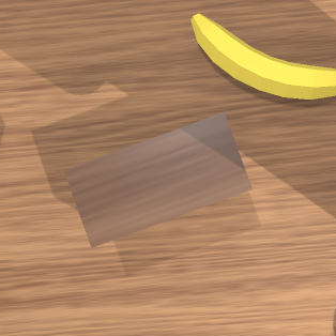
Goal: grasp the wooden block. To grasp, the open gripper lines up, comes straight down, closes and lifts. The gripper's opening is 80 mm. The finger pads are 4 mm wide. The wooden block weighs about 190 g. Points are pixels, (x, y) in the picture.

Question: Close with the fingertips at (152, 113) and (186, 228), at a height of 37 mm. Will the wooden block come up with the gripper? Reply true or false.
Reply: true
